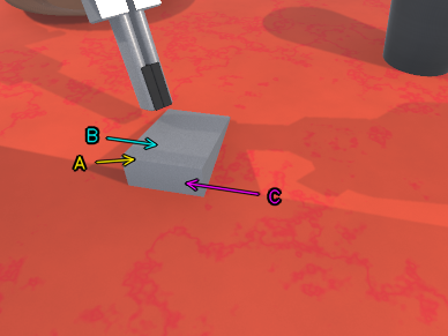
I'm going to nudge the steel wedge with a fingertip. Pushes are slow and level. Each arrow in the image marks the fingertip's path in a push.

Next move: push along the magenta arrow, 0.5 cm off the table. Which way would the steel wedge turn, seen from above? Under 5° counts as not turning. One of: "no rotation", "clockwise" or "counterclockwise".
clockwise
